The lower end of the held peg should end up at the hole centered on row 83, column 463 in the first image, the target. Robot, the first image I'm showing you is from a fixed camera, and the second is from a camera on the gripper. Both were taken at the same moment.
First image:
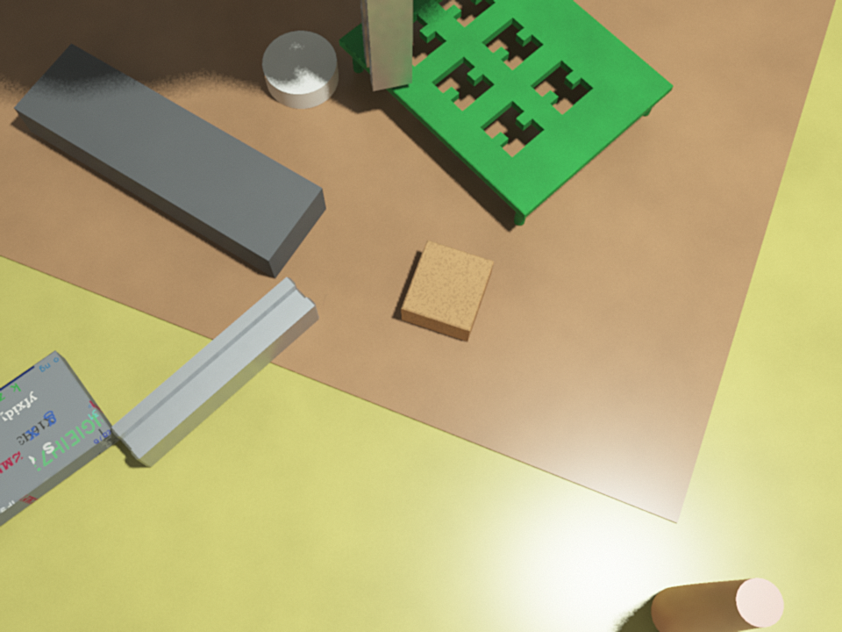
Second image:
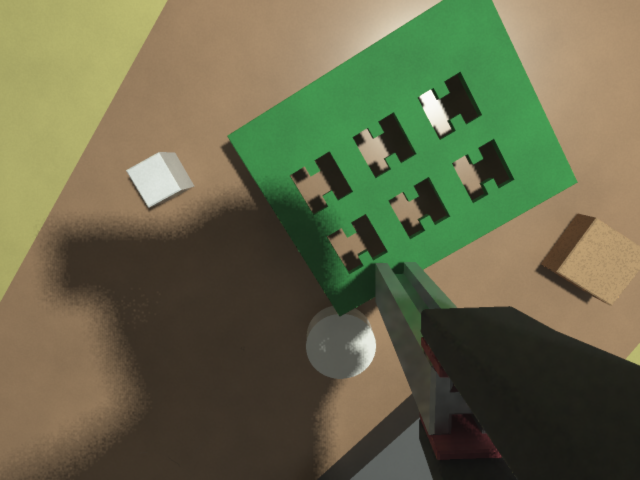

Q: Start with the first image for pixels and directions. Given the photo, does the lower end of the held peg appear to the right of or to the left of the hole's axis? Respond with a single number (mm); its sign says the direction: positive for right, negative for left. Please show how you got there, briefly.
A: Tip at (388, 71), hole at (463, 83)
Gap along the axis ≈ 3.7 mm
Pushed straight in, it lands at (388, 76)
Its miss has a component of 74.6 px left
Scale that way ≈ 2.24 px/mm
Offset = 74.6 / 2.24 = 33.3 mm
Final answer: -33.3
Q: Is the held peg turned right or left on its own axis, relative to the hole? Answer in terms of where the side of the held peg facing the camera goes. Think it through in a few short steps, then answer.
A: Across its tip, its midline runs from (371, 75) to (405, 68)
Matched to the hole, that would run from (375, 81) to (401, 61)
So it's rolled about 29° left
Final answer: Left
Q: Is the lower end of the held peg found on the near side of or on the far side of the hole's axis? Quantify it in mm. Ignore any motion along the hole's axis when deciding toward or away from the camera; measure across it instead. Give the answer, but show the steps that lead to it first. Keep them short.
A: The first image: tip at (388, 71), hole at (463, 83)
The second image: tip at (394, 281), hole at (419, 208)
Let g be the gap along the axis, d the offset away from the first image's camera, and s the offset to the right in the first image
s ≈ -33.3 mm
In the first image it looks 2.3 mm out along the axis: 0.55 g + 0.83 d + 0.06 s = 2.3
In the second image it looks 6.6 mm out along the axis: 0.27 g - 0.93 d - 0.24 s = 6.6
Solving: g = 3.9 mm, d = 2.6 mm
Final answer: 2.6 mm to the far side
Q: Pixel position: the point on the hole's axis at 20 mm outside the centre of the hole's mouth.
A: (465, 56)
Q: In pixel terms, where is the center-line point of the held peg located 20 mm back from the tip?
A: (387, 44)
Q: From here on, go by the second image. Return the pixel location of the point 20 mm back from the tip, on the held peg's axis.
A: (404, 296)
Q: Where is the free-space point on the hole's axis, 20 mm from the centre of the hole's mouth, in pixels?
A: (431, 215)
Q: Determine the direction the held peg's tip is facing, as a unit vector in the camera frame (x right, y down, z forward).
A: [-0.01, -0.20, 0.98]
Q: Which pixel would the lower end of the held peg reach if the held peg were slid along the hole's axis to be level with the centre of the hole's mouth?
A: (393, 278)
